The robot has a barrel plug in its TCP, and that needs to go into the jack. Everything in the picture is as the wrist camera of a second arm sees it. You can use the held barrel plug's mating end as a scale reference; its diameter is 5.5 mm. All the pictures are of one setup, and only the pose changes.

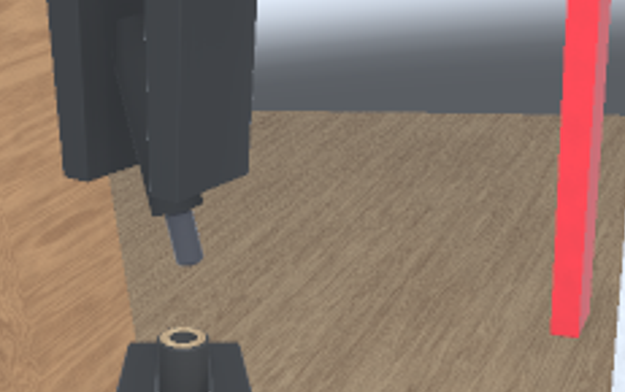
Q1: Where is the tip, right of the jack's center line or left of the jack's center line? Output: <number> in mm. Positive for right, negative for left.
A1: 2
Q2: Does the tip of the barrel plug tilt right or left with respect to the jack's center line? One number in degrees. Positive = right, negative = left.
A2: 13.1
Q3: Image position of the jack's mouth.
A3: (183, 337)

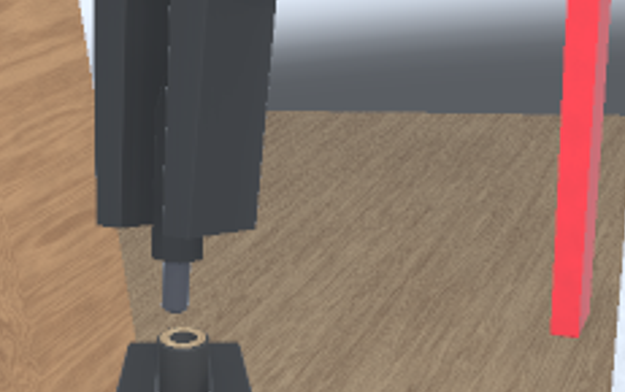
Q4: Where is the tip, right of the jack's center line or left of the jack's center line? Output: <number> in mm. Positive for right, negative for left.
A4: -2
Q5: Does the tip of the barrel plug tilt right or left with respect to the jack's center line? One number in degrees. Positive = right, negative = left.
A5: -3.0
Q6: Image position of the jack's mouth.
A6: (183, 337)

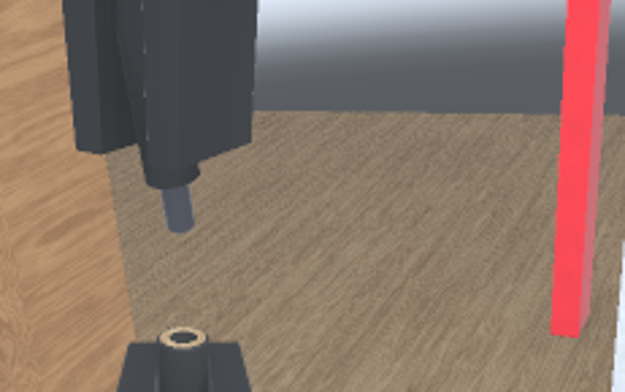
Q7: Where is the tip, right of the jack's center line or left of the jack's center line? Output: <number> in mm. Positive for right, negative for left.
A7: 0
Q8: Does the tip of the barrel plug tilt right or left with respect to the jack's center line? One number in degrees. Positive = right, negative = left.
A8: 8.3
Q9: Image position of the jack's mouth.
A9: (183, 337)

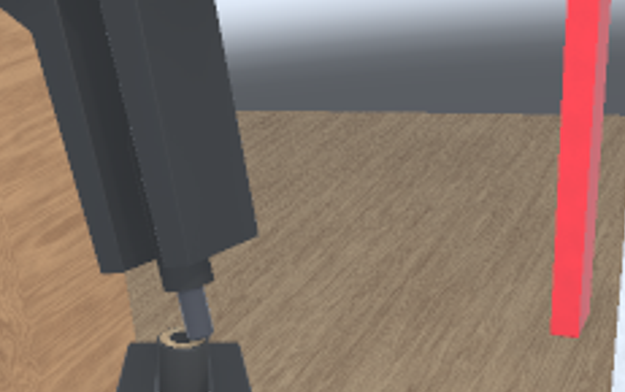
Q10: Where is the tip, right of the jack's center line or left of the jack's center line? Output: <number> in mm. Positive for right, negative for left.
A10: 4
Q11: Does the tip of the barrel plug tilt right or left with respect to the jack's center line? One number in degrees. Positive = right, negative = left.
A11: 12.8
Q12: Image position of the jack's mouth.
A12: (183, 337)

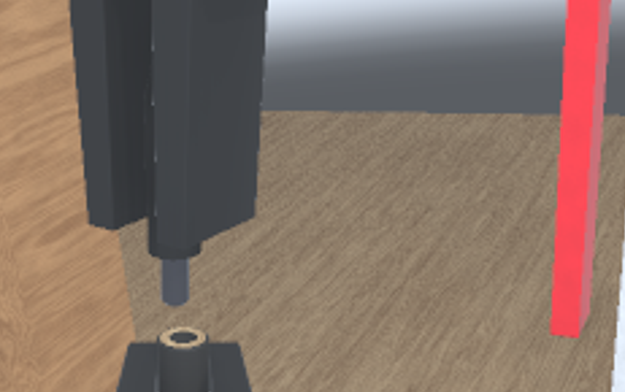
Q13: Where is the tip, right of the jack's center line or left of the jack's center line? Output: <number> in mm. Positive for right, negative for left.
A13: -1
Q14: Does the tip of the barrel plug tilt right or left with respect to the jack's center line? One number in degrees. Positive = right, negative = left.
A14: 0.0
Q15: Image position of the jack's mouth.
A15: (183, 337)

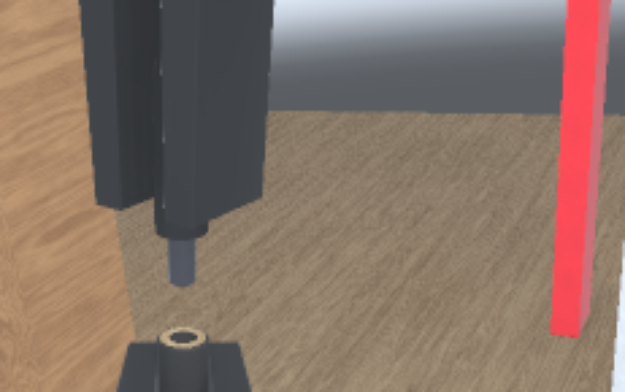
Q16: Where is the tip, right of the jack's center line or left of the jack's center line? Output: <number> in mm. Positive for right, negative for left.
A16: 0
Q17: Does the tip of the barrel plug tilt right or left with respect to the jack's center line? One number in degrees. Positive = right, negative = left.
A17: 0.0
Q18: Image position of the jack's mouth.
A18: (183, 337)

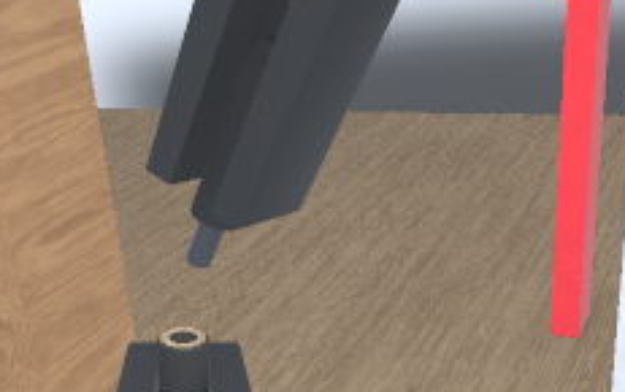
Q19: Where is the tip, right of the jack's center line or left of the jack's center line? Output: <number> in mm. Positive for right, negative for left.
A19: 3
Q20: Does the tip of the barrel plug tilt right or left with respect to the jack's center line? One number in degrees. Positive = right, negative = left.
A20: -18.8
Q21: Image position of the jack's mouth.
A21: (183, 337)

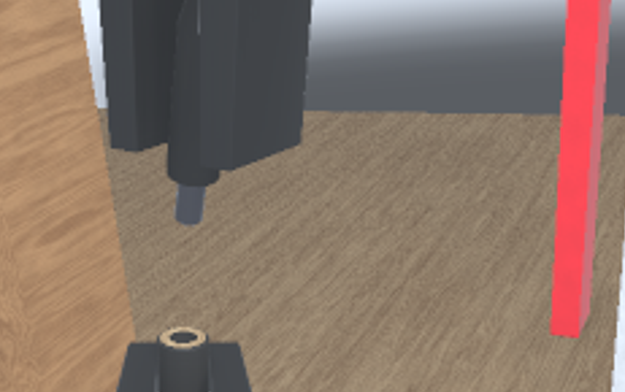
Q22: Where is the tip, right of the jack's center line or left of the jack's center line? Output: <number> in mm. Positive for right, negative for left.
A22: 1
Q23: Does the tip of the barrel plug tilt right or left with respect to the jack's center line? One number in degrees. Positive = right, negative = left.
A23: -5.3
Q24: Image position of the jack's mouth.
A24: (183, 337)
